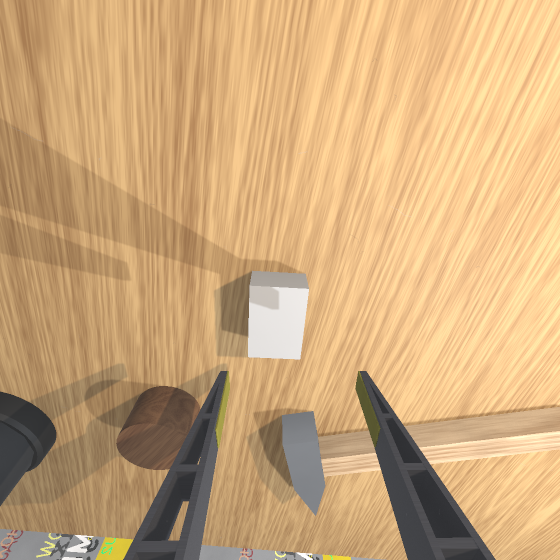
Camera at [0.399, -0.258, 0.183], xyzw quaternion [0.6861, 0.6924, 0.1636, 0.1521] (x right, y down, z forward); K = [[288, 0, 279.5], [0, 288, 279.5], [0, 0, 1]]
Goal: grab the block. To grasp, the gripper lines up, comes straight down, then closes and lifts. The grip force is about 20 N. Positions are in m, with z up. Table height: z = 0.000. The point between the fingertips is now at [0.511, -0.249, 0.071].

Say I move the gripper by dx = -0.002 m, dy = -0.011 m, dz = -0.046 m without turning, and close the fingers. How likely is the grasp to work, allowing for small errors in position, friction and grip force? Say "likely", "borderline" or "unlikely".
unlikely

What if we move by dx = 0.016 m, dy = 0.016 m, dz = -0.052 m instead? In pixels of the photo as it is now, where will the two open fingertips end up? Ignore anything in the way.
[264, 341] and [357, 341]

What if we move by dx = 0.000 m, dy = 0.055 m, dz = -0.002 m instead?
[334, 376] and [458, 376]
